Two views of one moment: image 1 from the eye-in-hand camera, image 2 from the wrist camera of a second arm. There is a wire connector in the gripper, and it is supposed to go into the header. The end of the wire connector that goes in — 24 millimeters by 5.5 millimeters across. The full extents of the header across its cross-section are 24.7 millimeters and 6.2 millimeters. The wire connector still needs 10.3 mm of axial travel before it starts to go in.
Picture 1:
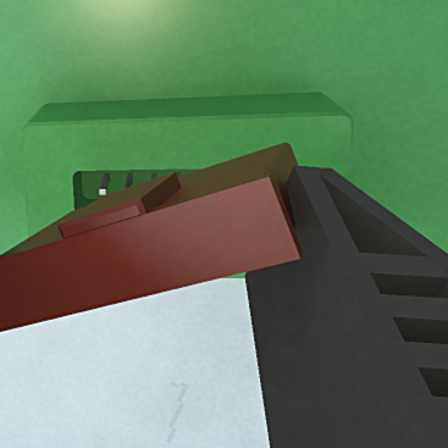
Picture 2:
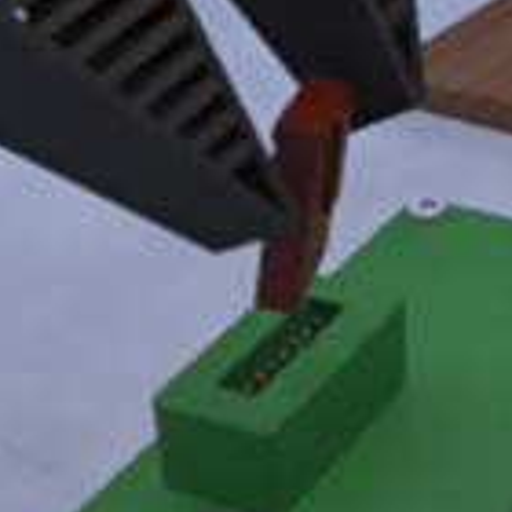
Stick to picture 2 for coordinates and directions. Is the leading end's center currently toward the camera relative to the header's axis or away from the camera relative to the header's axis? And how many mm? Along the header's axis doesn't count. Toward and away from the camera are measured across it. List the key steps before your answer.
Picture 2: leading end at [291, 279], header at [282, 344]
Picture 1: leading end at [180, 203], header at [179, 194]
Let g be the gap along the axis, d the offset away from picture 2's camera, and s the offset to the right in picture 2
s ≈ 1.8 mm
In picture 2 it looks 8.1 mm out along the axis: 0.85 g + 0.53 d = 8.1
In picture 1 it looks 0.1 mm across the axis (right is positive): -0.86 d - 0.51 s = 0.1
Solving: g = 10.3 mm, d = -1.2 mm
Final answer: Toward, 1.2 mm
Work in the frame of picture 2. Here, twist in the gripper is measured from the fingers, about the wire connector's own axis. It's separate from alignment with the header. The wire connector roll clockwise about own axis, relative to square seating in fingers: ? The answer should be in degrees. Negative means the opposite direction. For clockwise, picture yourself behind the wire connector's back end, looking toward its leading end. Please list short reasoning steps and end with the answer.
Across its leading end, its midline runs from [270, 275] to [312, 283]
Square in the fingers, that would run from [274, 272] to [308, 286]
So it's rolled about 26° counterclockwise
Final answer: -26
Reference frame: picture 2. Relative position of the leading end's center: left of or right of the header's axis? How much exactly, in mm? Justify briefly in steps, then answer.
Leading end at [291, 279], header at [282, 344]
Gap along the axis ≈ 10.3 mm
Pushed straight in, it lands at [296, 347]
Its miss has a component of 13.3 px right
Scale that way ≈ 7.58 px/mm
Offset = 13.3 / 7.58 = 1.8 mm
Final answer: Right, 1.8 mm
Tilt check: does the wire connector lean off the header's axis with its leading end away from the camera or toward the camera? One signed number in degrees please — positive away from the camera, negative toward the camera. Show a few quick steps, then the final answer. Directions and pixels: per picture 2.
If it were straight, the wire connector would be seen about 60° from end-on
It's seen about 69° from end-on
Its back end leans 69 - 60 = 9° away from the camera, so its leading end points toward the camera
Final answer: -9
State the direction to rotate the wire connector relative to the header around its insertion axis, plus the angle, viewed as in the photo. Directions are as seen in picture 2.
clockwise, 20°
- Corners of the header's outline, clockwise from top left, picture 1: [72, 171], [293, 167], [293, 220], [74, 220]
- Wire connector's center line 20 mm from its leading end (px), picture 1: [126, 254]
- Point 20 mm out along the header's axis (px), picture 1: [182, 255]
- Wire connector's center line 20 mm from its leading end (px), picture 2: [312, 125]
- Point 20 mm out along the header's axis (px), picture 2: [272, 207]
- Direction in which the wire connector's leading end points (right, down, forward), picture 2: [-0.14, 0.85, 0.50]
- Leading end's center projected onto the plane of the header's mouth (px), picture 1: [178, 177]
